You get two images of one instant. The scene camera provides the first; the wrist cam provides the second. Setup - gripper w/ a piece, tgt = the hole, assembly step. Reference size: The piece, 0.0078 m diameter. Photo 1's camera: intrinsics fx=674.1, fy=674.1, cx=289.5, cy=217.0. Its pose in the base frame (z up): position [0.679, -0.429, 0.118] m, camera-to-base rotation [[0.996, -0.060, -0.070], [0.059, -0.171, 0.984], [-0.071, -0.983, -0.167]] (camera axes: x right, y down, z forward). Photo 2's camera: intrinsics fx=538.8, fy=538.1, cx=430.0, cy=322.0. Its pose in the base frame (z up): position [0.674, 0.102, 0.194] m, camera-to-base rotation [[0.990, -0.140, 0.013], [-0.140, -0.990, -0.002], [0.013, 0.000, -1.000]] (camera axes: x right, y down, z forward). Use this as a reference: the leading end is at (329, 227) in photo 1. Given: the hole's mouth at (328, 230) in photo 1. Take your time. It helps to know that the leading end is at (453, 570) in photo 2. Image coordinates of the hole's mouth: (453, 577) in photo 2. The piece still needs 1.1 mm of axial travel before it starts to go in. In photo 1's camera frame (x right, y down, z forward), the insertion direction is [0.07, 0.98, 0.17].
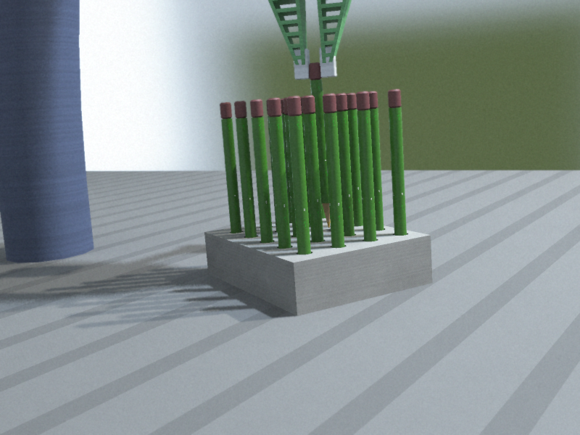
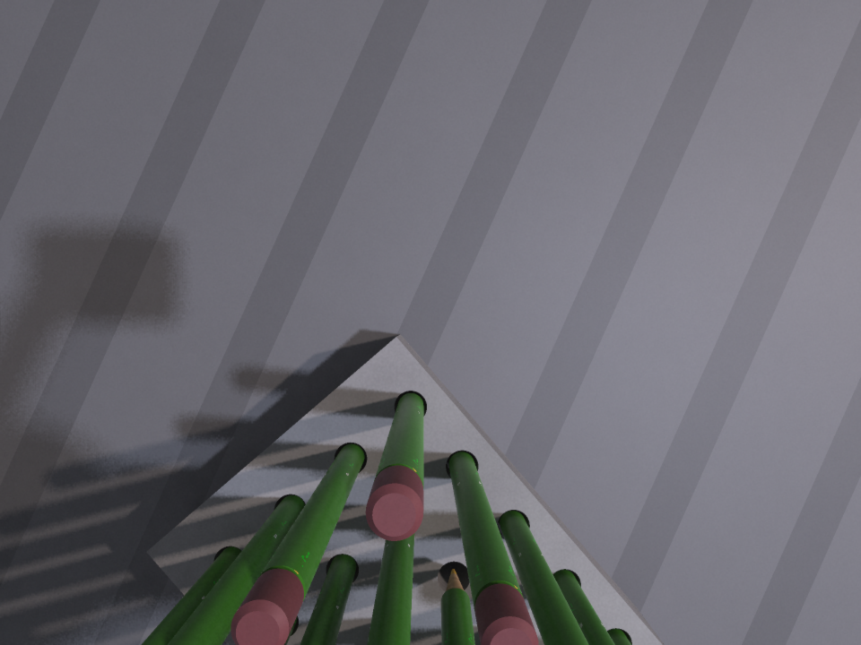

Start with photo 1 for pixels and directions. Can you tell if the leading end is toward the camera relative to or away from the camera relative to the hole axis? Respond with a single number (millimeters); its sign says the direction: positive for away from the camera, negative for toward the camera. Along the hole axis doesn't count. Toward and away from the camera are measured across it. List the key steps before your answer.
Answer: Photo 1: leading end at (329, 227), hole at (328, 230)
Photo 2: leading end at (453, 570), hole at (453, 577)
Let g be the gap along the axis, d the offset away from photo 1's camera, and s the offset to the right in photo 1
s ≈ 0.2 mm
In photo 1 it looks 1.6 mm out along the axis: 0.98 g + 0.19 d = 1.6
In photo 2 it looks -2.1 mm out along the axis: 0.43 g - 0.9 d - 0.03 s = -2.1
Solving: g = 1.1 mm, d = 2.8 mm
Answer: 2.8
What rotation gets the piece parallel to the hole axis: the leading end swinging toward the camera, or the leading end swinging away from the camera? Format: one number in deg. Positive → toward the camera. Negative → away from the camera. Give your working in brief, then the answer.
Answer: If it were straight, the piece would be seen about 79° from end-on
It's seen about 78° from end-on
Its back end leans 79 - 78 = 1° toward the camera, so its leading end points away from the camera
Answer: 1
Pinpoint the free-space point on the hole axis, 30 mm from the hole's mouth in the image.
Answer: (326, 186)
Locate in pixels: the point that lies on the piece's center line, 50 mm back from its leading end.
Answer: (322, 155)
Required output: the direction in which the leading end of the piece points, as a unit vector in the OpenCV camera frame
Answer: [0.10, 0.98, 0.18]
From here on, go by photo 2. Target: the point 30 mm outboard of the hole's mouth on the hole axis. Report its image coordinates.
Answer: (460, 635)
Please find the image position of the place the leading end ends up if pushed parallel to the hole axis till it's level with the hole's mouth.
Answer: (453, 568)
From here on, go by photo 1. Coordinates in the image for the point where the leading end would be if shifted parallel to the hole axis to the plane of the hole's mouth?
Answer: (329, 229)
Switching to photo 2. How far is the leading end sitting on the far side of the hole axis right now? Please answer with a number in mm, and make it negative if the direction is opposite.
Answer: -2.9
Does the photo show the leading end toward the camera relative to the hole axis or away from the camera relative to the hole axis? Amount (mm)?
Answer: Toward, 2.9 mm
